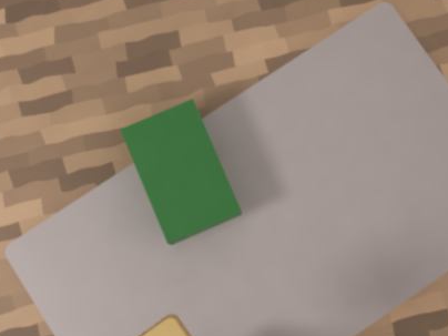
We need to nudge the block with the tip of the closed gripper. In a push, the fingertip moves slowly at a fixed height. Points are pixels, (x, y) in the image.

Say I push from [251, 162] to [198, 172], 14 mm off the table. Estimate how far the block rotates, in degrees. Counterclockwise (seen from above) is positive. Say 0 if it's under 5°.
0
